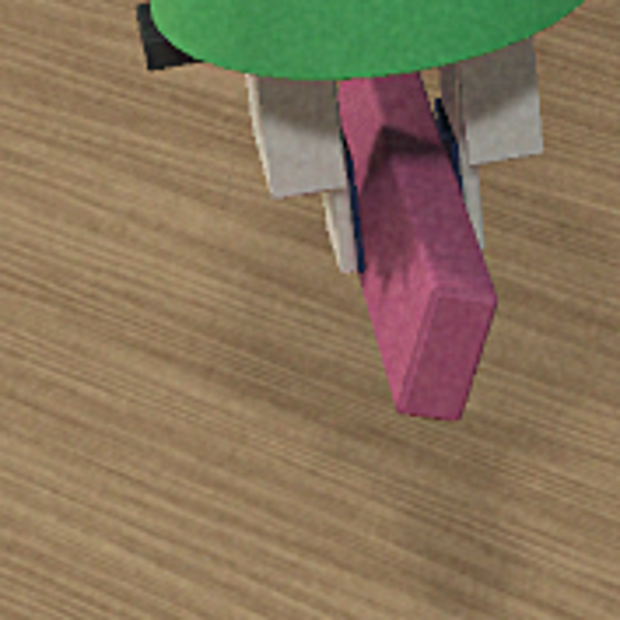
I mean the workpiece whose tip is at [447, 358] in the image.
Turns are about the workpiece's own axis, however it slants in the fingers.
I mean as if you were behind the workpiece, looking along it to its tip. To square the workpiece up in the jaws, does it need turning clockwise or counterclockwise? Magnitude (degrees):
20° clockwise
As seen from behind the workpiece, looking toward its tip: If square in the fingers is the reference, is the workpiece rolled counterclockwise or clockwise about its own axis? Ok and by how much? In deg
20° counterclockwise
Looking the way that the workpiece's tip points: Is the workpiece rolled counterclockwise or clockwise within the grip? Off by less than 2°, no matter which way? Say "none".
Counterclockwise
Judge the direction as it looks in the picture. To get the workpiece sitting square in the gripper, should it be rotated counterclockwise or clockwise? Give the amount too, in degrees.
20° counterclockwise
